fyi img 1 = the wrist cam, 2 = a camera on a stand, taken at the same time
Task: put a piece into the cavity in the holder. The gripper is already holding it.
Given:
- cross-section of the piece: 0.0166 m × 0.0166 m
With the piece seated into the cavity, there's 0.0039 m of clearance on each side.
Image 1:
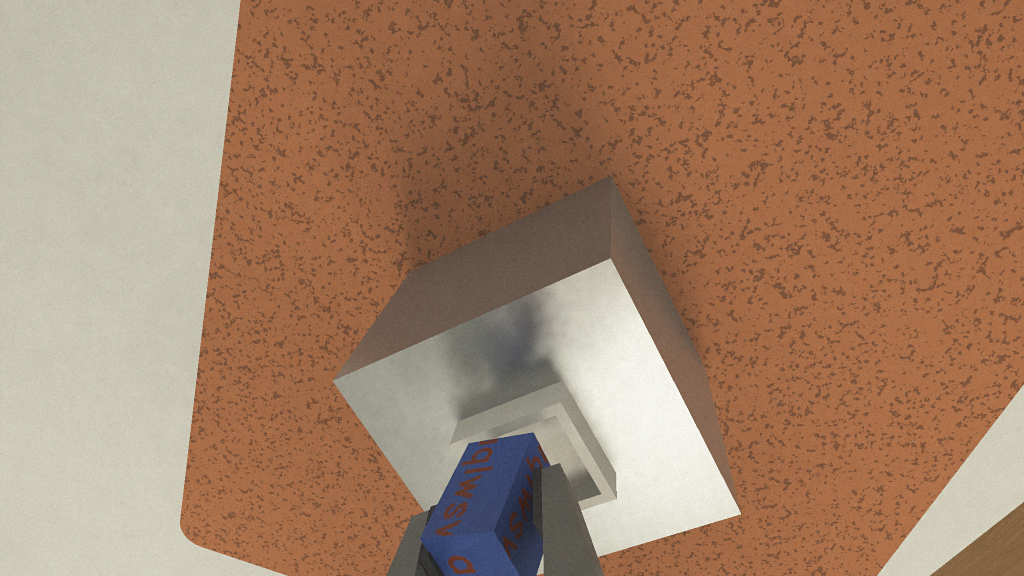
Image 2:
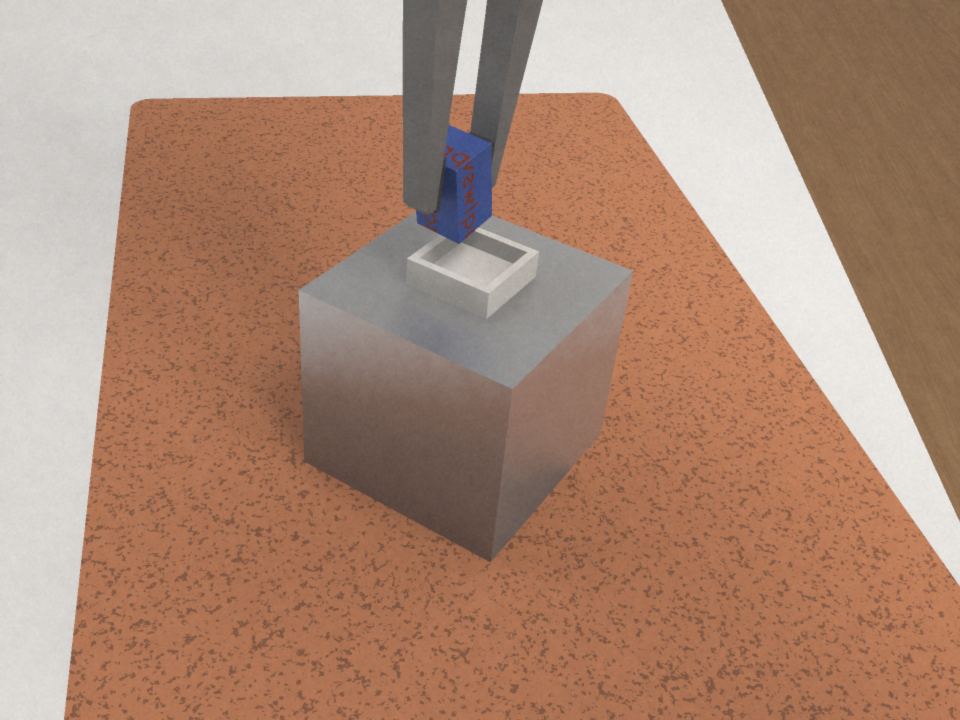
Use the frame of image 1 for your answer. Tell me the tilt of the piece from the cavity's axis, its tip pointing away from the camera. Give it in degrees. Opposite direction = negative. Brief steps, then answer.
Tip at (515, 465)
20 mm back along its center line: (487, 535)
If it were straight, that would be at (503, 530)
The difference has a component of 9.2 px away from the camera
At about 3.81 px/mm, that's 9.2 / 3.81 = 2.4 mm
Its tail end leans asin(2.4 / 20) = 7° that way, so its tip points toward the camera
Answer: -7
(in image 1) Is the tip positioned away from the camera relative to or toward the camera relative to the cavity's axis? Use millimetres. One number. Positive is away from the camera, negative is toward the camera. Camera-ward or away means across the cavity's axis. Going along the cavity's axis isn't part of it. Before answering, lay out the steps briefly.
Image 1: tip at (515, 465), cavity at (533, 471)
Image 2: tip at (454, 219), cavity at (474, 255)
Let g be the gap along the axis, d the offset away from image 1's camera, and s the offset to the right in image 1
s ≈ -4.2 mm
In image 1 it looks -0.6 mm out along the axis: 0.63 g + 0.77 d + 0.02 s = -0.6
In image 2 it looks 10.3 mm out along the axis: 0.85 g - 0.49 d + 0.21 s = 10.3
Solving: g = 8.7 mm, d = -7.8 mm
Answer: -7.8
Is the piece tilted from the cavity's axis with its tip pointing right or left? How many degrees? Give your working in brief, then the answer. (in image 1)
Tip at (515, 465)
20 mm back along its center line: (487, 535)
If it were straight, that would be at (503, 530)
The difference has a component of 14.7 px left
At about 5.05 px/mm, that's 14.7 / 5.05 = 2.9 mm
Its tail end leans asin(2.9 / 20) = 8° that way, so its tip points right
Answer: 8 degrees right
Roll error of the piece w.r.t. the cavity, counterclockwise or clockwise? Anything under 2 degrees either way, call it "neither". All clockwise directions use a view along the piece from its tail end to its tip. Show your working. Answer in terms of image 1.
Across its tip, its midline runs from (484, 470) to (548, 461)
Matched to the cavity, that would run from (485, 472) to (547, 458)
So it's rolled about 4° clockwise
Answer: clockwise
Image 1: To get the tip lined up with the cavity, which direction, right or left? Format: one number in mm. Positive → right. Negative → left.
4.2
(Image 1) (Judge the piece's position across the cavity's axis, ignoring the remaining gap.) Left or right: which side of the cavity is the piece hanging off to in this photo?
left
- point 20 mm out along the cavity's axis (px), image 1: (523, 532)
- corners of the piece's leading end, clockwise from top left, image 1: (468, 442), (533, 431), (563, 489), (499, 497)
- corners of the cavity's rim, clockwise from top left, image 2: (419, 257), (462, 226), (527, 252), (486, 286)
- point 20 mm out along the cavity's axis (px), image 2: (478, 198)
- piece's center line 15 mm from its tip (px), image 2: (452, 181)
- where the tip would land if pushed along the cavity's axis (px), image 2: (452, 243)
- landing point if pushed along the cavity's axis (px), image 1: (520, 442)
